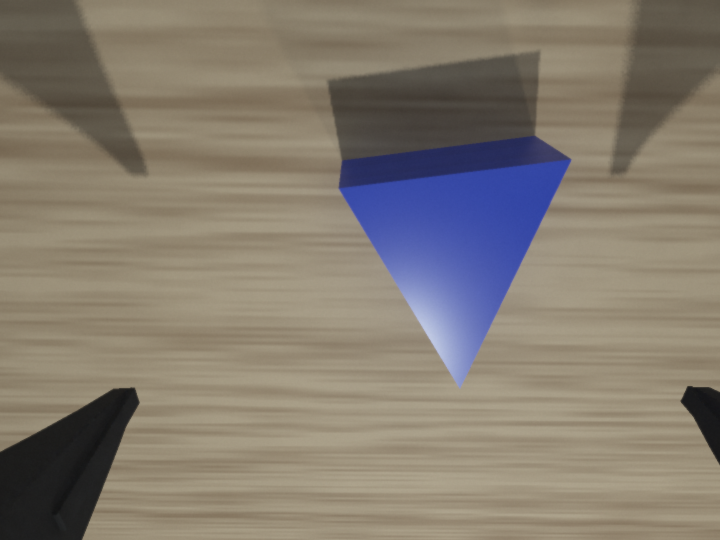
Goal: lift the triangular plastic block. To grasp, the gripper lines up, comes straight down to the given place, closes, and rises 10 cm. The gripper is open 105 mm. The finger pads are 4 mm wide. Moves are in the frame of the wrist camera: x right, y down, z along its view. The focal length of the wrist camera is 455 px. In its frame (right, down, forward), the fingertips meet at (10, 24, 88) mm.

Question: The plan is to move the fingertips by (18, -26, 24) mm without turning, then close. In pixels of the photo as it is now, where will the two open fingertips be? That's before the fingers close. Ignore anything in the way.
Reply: (261, 260) and (688, 260)

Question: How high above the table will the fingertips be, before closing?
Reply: 6 mm

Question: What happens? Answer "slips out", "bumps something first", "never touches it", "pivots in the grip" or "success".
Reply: success

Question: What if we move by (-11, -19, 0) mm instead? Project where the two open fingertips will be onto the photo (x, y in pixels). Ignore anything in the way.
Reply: (81, 296) and (626, 295)
